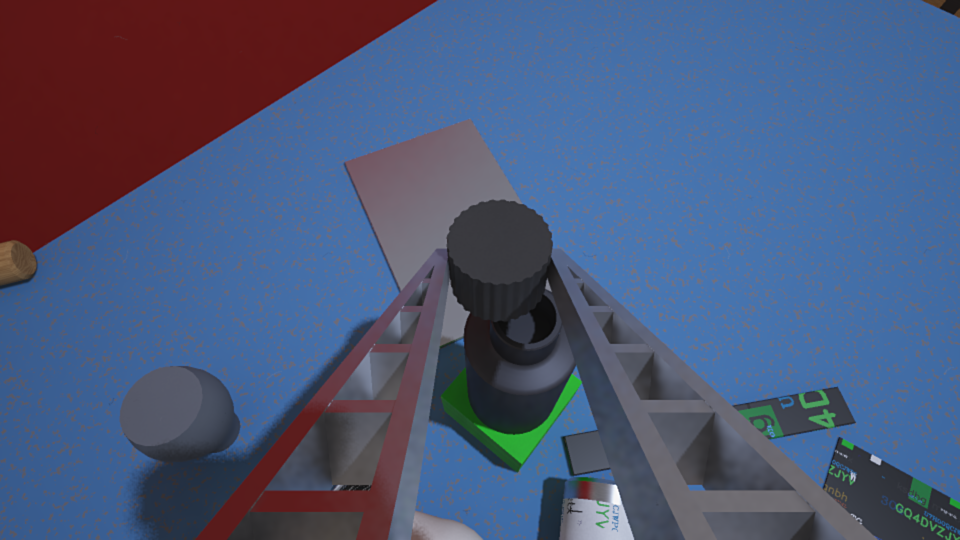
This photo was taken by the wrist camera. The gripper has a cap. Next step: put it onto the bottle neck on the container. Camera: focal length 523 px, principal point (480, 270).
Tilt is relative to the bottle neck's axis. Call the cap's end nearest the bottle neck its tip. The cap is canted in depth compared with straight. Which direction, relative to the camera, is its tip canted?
Toward the camera
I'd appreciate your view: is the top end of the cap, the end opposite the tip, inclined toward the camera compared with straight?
No
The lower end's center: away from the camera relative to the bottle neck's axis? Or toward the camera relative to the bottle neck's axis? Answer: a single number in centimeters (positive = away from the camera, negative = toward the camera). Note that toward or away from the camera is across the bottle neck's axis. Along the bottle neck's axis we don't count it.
+0.51
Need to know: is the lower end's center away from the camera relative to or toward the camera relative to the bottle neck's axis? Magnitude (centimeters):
0.51 cm away
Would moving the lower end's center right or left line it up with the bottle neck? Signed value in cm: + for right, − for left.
+1.04
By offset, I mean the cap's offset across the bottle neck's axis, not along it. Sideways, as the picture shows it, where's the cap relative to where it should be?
Too far left
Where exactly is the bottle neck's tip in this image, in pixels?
(526, 315)
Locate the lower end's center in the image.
(498, 279)
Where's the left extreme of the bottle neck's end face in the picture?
(492, 310)
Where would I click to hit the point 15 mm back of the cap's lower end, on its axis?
(499, 251)
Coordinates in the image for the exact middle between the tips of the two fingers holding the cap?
(498, 261)
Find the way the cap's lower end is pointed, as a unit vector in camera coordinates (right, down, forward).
[0.01, 0.55, 0.83]
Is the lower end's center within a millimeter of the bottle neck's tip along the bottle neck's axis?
no
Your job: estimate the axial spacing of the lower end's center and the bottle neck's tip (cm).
1.26
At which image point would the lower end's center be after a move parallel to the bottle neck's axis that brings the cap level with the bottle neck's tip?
(497, 297)
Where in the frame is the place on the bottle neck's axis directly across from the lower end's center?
(530, 299)
